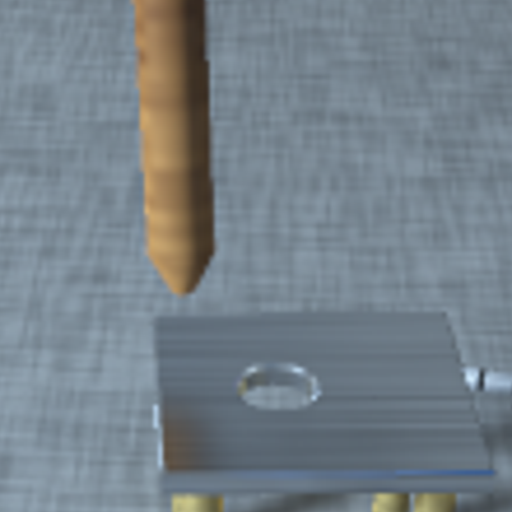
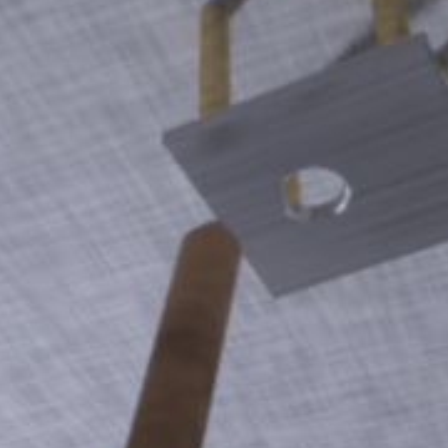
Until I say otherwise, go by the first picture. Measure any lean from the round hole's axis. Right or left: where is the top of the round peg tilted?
left
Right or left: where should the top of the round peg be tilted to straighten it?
right
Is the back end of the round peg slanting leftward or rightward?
It slants leftward.
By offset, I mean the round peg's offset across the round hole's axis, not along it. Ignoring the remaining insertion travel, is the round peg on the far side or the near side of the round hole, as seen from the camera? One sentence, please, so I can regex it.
It is on the far side.
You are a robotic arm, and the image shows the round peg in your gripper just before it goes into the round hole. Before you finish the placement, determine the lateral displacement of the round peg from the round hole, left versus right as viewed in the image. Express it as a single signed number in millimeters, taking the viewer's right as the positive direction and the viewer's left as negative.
-13 mm
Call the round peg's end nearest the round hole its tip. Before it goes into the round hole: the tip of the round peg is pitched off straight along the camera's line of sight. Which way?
Toward the lens
